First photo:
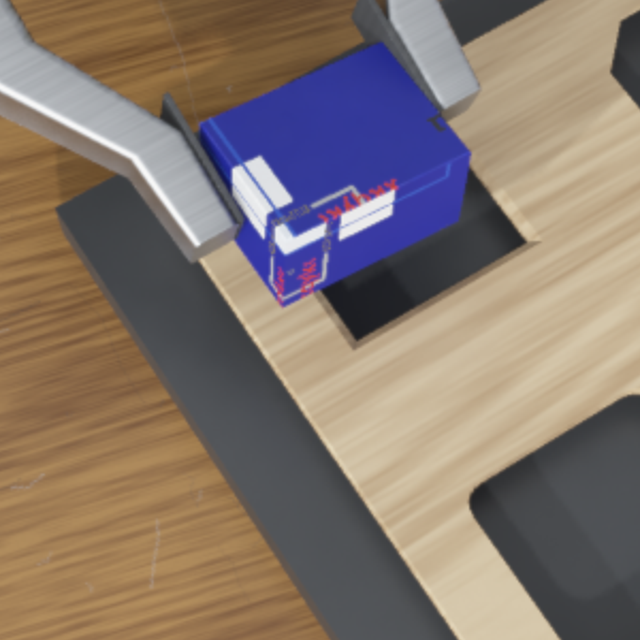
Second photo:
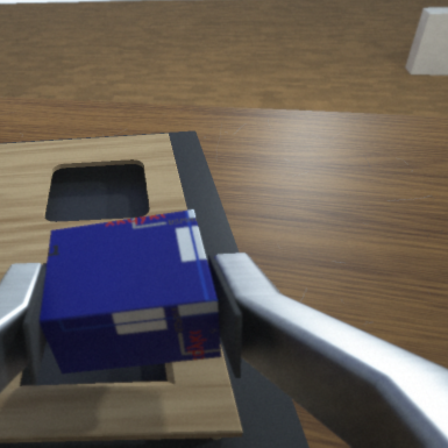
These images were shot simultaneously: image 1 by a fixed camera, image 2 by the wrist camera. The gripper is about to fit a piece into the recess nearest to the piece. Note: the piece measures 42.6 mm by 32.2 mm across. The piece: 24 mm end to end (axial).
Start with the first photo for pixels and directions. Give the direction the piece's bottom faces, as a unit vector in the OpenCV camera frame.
[-0.09, 0.48, 0.87]
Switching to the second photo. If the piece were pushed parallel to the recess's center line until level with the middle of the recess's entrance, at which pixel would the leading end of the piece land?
[137, 345]
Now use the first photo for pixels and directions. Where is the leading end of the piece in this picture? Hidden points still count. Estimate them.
[329, 208]
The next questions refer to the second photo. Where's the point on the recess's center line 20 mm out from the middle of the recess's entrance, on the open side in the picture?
[87, 289]
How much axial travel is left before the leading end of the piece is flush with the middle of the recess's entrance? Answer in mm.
14.3 mm
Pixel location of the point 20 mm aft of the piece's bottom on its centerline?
[125, 269]
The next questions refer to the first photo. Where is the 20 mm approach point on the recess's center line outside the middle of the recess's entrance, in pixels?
[401, 181]
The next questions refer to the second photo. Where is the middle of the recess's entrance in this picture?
[93, 332]
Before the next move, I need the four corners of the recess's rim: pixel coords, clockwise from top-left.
[33, 294], [156, 289], [167, 378], [17, 383]
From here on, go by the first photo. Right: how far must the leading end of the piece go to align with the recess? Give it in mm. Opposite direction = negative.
14.9
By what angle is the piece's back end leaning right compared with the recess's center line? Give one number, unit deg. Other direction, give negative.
5
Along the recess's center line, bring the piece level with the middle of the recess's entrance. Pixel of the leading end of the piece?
[331, 242]
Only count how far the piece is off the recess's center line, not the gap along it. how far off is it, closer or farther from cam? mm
closer, 2.6 mm
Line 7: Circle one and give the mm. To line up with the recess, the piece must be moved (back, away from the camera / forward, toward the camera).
Back, away from the camera, 2.6 mm
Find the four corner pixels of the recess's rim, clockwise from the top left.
[272, 220], [443, 125], [530, 238], [356, 339]
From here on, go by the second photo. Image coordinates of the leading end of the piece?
[136, 315]
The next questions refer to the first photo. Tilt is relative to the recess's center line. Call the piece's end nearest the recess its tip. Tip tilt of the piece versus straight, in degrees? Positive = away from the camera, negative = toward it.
-6°
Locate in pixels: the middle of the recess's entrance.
[401, 229]
